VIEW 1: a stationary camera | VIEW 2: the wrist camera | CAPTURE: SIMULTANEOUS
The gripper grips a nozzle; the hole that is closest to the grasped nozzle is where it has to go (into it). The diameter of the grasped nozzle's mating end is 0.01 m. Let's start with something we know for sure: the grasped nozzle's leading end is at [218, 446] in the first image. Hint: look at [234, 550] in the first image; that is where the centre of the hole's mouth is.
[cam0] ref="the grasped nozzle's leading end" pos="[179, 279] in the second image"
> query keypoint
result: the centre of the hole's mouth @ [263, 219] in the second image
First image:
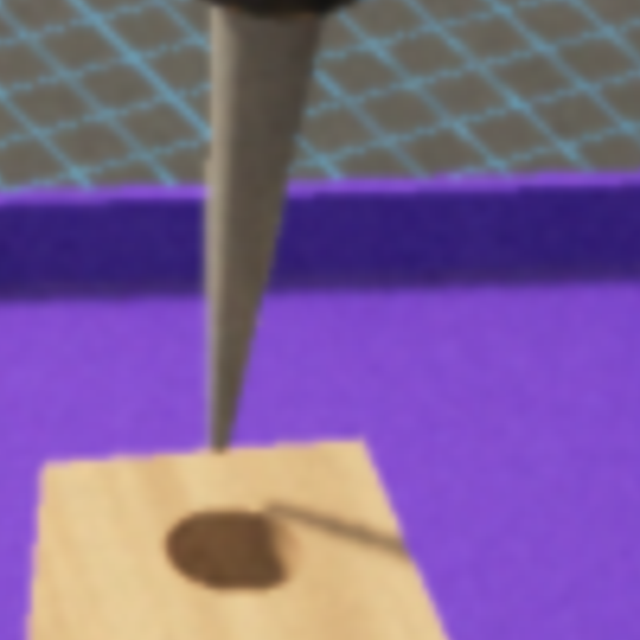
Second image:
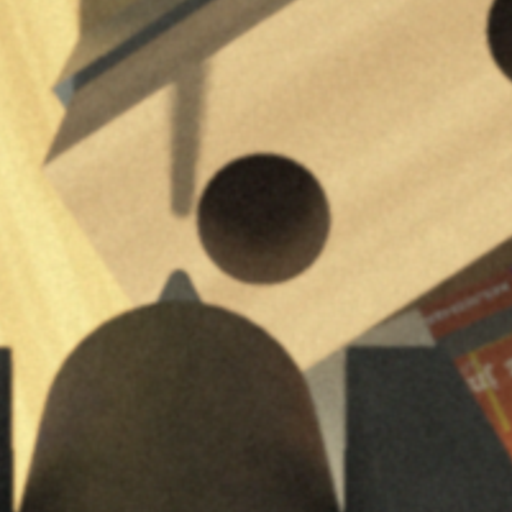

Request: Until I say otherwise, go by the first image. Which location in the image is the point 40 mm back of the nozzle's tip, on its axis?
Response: [263, 47]
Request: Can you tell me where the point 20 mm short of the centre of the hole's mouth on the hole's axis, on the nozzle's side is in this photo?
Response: [256, 356]
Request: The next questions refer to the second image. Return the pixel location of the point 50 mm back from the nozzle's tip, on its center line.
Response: [179, 444]
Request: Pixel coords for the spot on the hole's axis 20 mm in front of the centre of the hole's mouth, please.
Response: [274, 264]
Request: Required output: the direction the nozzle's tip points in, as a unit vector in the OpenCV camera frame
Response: [0.00, -0.07, 1.00]
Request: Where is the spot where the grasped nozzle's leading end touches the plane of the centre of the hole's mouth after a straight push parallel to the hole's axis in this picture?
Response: [179, 269]
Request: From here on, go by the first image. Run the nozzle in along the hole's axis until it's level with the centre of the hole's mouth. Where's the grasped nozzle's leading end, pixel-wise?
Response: [214, 488]
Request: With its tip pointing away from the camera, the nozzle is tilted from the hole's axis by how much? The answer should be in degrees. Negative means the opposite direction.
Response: 0
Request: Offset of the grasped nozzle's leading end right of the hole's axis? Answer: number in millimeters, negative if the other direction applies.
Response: -2.3
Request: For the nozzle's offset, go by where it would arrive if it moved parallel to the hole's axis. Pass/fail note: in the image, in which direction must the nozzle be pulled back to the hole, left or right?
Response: Right
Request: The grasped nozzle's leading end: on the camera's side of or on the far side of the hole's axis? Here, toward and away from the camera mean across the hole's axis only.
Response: Far side
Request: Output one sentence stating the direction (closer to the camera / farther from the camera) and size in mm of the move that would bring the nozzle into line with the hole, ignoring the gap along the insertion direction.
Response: Move it 8.5 mm closer to the camera.
